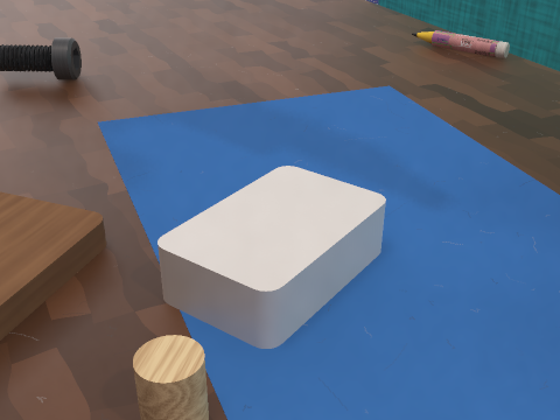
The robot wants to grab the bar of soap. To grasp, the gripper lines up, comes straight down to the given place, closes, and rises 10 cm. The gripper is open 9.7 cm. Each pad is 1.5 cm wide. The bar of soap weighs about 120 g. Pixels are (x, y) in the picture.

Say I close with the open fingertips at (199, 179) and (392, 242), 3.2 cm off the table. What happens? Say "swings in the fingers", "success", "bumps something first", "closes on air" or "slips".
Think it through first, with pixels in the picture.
Way in: clear.
Between the pads: nothing. They close 0.5 cm short of it.
Answer: closes on air
